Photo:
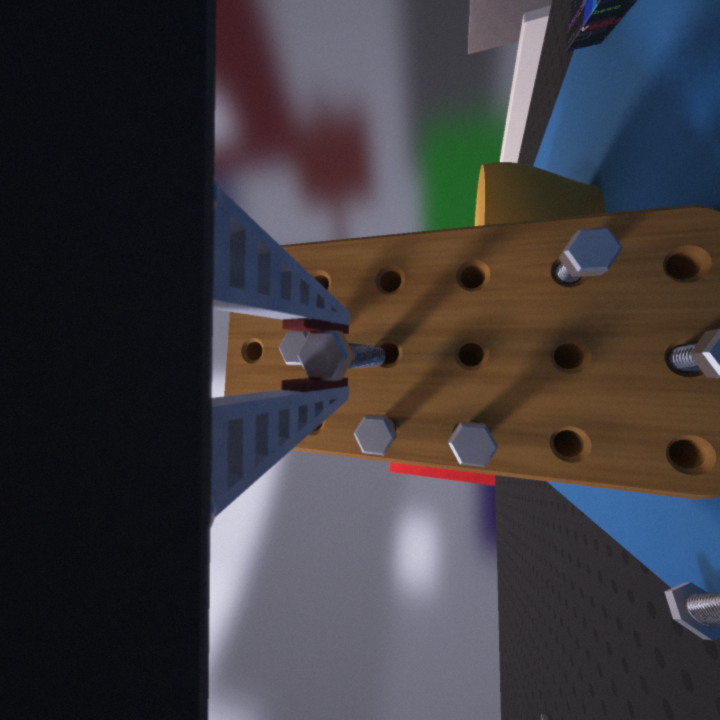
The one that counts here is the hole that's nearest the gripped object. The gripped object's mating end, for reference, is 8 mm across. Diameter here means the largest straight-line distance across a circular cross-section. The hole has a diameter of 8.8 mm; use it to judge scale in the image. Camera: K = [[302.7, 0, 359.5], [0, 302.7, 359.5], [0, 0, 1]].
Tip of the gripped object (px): (376,356)
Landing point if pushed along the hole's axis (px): (376,356)

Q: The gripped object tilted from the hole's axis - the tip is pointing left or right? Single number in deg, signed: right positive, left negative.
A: 4

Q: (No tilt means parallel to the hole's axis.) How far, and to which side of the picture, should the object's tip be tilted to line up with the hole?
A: 4° to the left

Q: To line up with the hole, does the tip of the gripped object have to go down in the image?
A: No

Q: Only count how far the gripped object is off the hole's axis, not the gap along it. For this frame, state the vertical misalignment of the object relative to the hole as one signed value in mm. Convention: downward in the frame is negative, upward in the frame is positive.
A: -1.3 mm
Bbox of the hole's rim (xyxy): [376, 341, 398, 363]
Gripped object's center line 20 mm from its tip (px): (357,355)

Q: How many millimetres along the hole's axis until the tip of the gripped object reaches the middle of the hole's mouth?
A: Hard to tell from nearly end-on: roughly 0 to 9 mm. A side view would settle it.
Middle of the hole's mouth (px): (387,352)

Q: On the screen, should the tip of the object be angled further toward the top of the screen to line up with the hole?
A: No

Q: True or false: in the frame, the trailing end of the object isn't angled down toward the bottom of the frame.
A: False
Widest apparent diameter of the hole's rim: 22 px
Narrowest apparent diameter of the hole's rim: 22 px
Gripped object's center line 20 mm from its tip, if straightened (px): (361,351)

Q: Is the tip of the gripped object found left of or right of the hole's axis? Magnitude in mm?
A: Left, 4.2 mm

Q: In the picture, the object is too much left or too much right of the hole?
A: Too much left
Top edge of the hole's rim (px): (387,341)
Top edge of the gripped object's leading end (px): (375,346)
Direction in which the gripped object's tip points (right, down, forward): [0.35, -0.01, 0.94]
